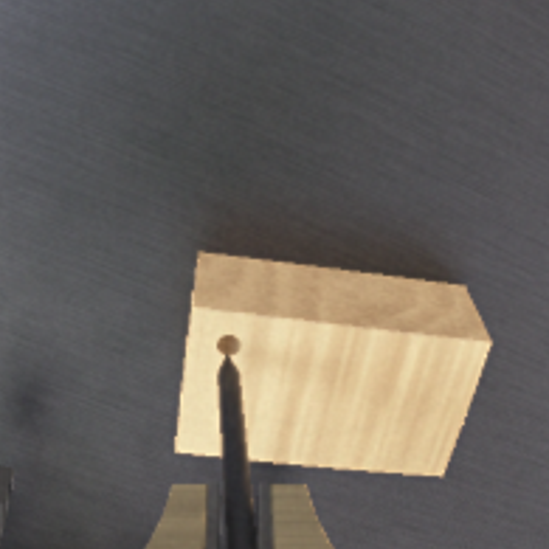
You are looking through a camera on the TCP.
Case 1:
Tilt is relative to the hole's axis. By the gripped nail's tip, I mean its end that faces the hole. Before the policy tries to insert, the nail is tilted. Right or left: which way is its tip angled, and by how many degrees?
Left, 3 degrees
